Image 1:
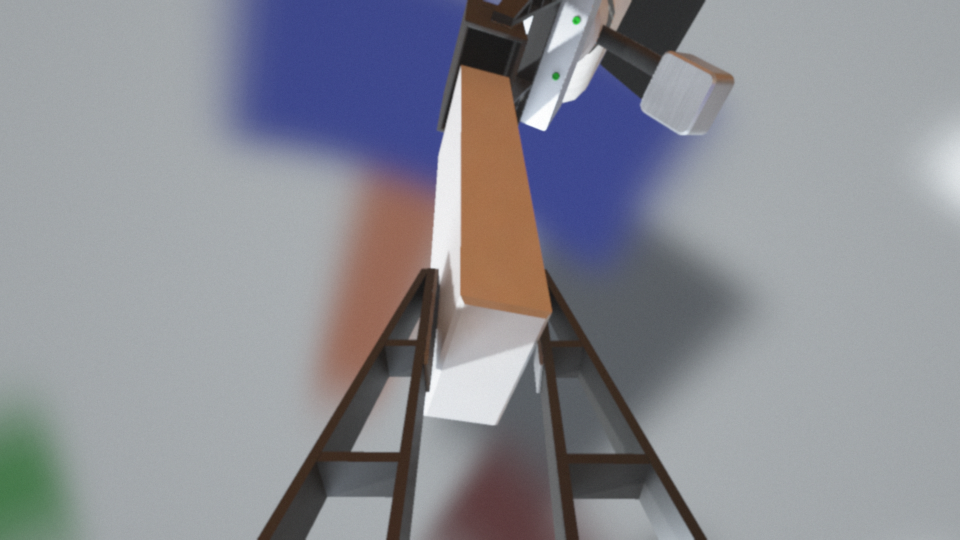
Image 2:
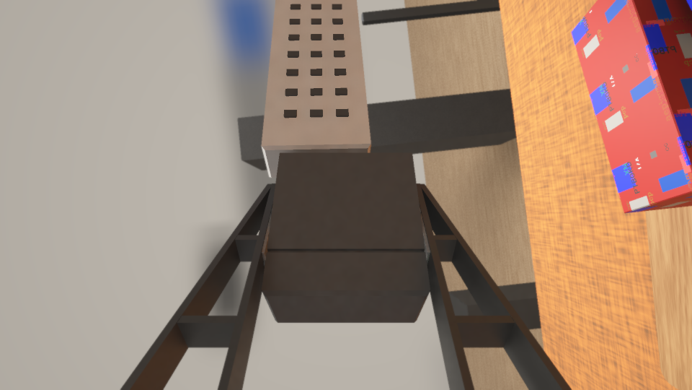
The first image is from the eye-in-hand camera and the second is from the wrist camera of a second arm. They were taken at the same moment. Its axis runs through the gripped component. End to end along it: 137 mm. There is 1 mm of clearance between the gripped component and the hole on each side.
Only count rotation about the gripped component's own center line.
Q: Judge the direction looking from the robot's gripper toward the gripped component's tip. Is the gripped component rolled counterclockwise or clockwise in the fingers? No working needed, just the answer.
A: clockwise
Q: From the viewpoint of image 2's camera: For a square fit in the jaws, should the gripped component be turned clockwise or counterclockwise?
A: clockwise
